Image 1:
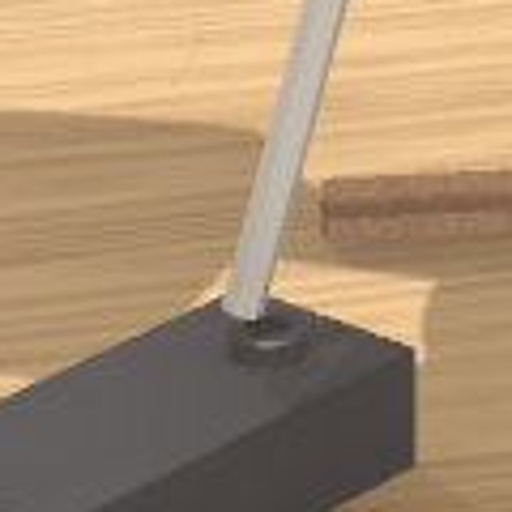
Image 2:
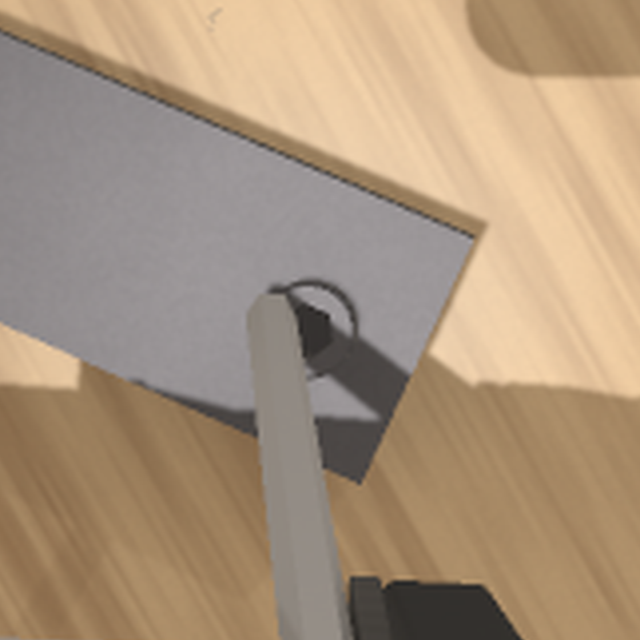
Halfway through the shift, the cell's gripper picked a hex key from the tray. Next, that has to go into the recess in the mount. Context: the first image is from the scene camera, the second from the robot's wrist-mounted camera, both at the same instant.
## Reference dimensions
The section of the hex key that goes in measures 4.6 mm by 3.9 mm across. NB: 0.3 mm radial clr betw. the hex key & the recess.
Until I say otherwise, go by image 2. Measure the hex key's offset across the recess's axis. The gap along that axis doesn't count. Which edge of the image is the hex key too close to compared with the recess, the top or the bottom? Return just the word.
top
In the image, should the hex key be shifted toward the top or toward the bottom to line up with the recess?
Toward the bottom
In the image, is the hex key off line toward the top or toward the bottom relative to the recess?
Toward the top
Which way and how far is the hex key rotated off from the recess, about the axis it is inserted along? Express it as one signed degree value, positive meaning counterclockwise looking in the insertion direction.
+19°
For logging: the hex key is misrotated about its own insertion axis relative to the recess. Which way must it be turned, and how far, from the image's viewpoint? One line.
clockwise 19 degrees
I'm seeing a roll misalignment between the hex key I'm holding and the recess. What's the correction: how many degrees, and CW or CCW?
19° CW
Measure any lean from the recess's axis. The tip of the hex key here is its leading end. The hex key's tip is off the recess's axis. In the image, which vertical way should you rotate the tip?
Down
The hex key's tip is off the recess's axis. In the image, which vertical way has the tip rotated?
Up
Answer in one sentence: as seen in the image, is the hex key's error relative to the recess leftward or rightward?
Its error is leftward.
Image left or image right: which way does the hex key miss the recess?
Image left
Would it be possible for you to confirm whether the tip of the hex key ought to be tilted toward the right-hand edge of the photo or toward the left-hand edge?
It ought to be tilted toward the right-hand edge.
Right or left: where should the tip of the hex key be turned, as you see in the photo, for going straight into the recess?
right
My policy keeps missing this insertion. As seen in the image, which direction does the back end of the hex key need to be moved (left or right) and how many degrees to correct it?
Left, 8 degrees
